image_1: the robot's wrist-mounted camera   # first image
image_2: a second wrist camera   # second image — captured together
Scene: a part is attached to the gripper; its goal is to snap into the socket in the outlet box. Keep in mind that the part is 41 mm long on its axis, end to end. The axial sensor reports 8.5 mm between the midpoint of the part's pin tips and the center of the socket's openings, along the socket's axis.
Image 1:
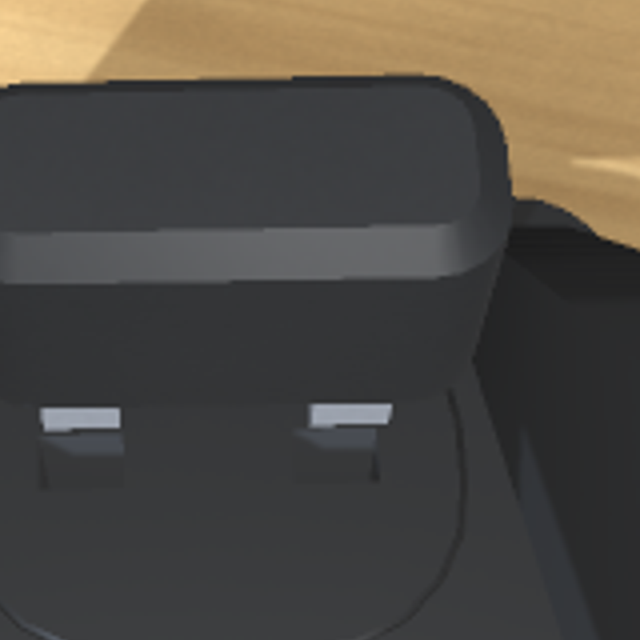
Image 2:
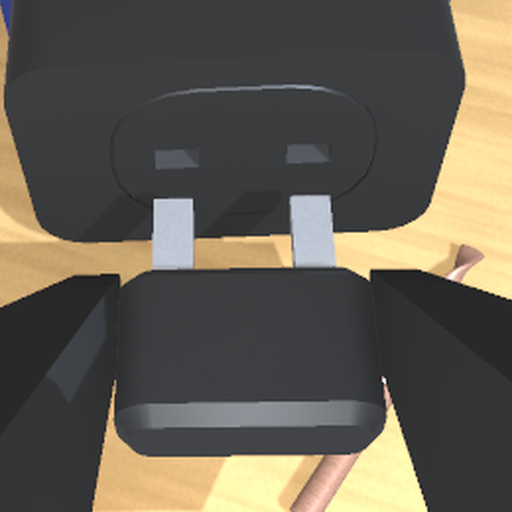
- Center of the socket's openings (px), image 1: [207, 458]
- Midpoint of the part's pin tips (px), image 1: [214, 406]
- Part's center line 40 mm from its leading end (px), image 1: [222, 169]
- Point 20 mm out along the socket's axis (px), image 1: [203, 356]
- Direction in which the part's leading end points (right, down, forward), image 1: [0.04, 0.50, 0.87]
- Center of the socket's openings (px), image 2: [242, 156]
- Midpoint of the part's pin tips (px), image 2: [241, 202]
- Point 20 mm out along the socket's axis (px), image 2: [249, 259]
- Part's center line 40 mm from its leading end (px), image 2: [249, 432]
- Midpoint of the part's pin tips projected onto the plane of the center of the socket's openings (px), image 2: [238, 160]
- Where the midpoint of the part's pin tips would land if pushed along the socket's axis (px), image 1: [215, 448]
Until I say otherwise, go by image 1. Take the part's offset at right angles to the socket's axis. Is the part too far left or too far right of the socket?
right
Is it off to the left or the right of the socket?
right
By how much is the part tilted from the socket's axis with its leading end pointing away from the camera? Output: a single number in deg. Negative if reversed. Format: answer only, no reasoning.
2
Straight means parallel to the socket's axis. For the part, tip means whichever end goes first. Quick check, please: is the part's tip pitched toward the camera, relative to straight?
No
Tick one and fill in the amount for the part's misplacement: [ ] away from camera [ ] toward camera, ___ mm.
Away from camera, 1 mm
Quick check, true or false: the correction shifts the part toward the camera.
True
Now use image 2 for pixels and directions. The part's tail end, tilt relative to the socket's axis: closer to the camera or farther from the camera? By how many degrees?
Closer, 2 degrees
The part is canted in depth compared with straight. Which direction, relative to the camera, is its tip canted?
Away from the camera
